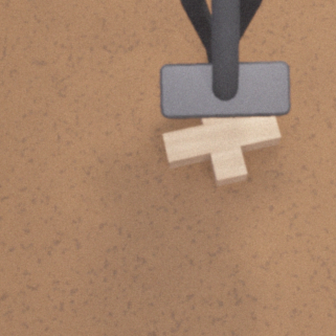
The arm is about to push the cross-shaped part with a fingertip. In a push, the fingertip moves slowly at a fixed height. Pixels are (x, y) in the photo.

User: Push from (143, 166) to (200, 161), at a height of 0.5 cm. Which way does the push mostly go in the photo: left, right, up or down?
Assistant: right

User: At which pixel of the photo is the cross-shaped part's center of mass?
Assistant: (221, 139)

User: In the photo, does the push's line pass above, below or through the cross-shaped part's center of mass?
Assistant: Below it

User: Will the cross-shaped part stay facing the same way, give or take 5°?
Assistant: No
